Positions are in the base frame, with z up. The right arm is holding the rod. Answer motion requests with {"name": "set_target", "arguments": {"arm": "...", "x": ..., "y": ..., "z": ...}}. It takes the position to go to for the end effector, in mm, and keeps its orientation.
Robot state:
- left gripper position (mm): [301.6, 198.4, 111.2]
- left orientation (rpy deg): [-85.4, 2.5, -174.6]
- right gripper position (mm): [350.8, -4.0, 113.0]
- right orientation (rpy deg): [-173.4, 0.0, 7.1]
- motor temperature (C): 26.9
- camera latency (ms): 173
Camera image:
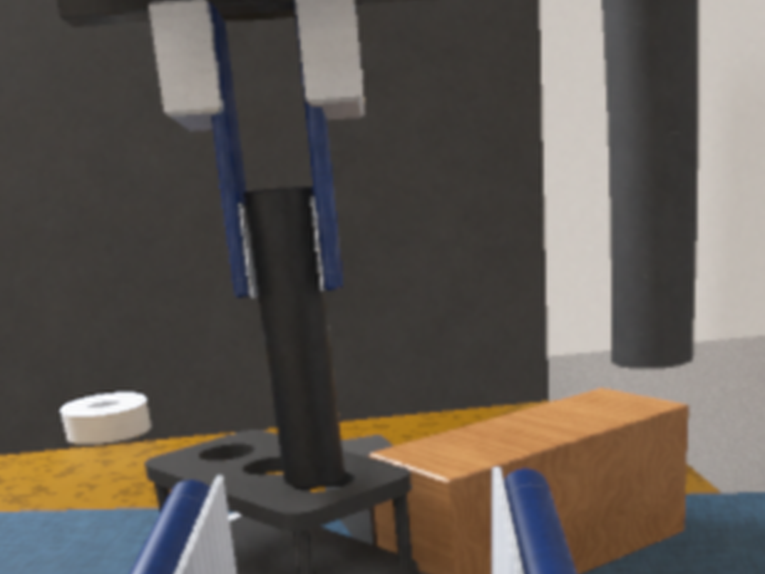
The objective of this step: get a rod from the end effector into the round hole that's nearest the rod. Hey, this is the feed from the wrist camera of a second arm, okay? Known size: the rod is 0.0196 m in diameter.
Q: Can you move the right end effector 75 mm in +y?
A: {"name": "set_target", "arguments": {"arm": "right", "x": 350.8, "y": 71.0, "z": 113.0}}
